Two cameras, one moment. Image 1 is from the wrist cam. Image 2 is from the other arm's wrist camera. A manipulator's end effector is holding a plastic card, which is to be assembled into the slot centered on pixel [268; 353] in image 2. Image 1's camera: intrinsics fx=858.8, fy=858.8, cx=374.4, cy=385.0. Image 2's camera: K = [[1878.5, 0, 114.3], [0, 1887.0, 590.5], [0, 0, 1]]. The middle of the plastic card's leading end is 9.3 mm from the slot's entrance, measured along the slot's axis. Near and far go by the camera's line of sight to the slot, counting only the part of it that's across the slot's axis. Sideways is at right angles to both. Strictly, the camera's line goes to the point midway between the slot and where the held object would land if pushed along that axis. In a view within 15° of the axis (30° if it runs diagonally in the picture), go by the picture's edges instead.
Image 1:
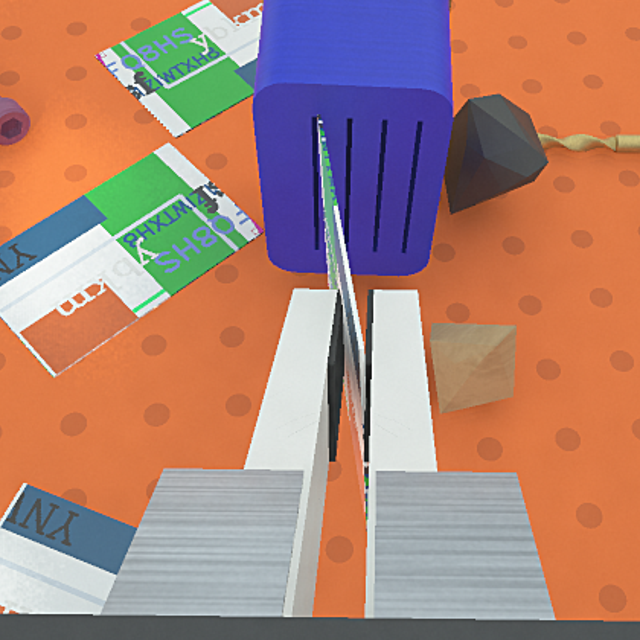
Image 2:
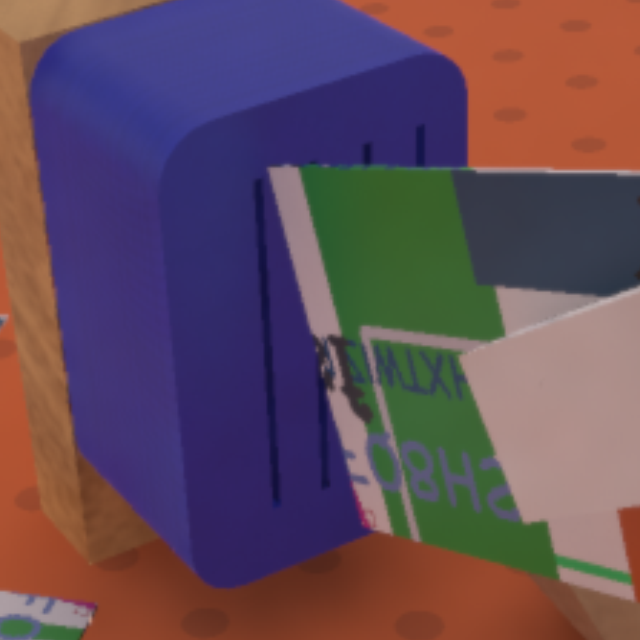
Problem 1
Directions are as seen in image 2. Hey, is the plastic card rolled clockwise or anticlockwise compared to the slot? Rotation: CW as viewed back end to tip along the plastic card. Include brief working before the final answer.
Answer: Across its tip, its midline runs from [271, 175] to [362, 516]
Matched to the slot, that would run from [278, 172] to [356, 519]
So it's rolled about 3° anticlockwise
Answer: Anticlockwise
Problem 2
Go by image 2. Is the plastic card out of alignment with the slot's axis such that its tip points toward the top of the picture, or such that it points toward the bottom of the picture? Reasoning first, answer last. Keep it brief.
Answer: Tip at [318, 352]
20 mm back along its center line: [411, 366]
If it were straight, that would be at [399, 416]
The difference has a component of 45.5 px toward the top of the picture
At about 7.75 px/mm, that's 45.5 / 7.75 = 5.9 mm
Its back end leans asin(5.9 / 20) = 17° that way, so its tip points toward the bottom of the picture
Answer: Down
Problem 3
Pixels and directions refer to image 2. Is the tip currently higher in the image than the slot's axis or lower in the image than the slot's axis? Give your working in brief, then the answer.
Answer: Tip at [318, 352], slot at [268, 353]
Gap along the axis ≈ 9.3 mm
Pushed straight in, it lands at [284, 325]
Its miss has a component of 32.3 px toward the top of the picture
Scale that way ≈ 7.06 px/mm
Offset = 32.3 / 7.06 = 4.6 mm
Answer: Higher
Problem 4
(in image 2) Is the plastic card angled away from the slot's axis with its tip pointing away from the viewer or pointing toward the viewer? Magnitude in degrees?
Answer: Away, 9°
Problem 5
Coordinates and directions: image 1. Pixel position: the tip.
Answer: [325, 208]
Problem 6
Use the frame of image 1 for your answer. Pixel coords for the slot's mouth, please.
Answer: [315, 190]
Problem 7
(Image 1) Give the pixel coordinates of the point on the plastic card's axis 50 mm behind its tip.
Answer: [345, 331]
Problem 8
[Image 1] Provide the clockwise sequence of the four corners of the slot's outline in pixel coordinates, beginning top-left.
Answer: [311, 119], [317, 119], [319, 248], [314, 248]
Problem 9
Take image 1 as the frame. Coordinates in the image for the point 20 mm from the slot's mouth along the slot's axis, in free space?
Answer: [312, 249]
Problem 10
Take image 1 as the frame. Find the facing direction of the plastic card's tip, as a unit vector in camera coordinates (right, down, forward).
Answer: [-0.13, -0.70, 0.70]
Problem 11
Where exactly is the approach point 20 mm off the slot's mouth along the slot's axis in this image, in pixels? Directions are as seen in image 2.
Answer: [343, 415]
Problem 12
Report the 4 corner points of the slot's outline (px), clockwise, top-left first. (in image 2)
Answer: [253, 187], [262, 184], [280, 501], [272, 504]
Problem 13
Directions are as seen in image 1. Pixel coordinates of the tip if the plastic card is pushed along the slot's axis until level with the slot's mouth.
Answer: [326, 181]
